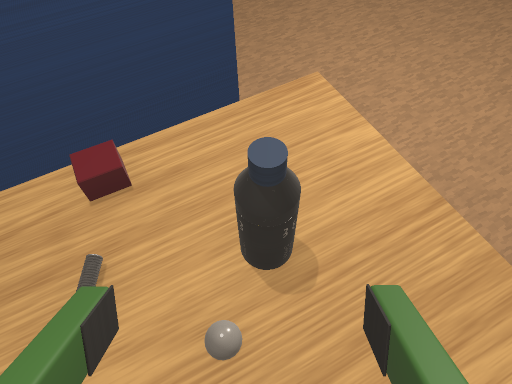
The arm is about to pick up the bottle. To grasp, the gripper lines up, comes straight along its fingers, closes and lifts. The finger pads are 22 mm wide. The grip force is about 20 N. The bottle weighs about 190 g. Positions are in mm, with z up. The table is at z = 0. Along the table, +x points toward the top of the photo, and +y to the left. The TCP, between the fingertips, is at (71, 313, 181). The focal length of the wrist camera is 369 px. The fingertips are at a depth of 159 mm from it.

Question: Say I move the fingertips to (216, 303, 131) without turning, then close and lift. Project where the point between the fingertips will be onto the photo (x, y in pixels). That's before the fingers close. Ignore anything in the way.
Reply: (261, 136)

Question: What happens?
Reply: It's held firmly, and lifts cleanly.

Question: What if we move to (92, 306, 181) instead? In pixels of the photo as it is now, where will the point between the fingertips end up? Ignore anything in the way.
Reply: (255, 260)

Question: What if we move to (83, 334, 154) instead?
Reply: (201, 298)
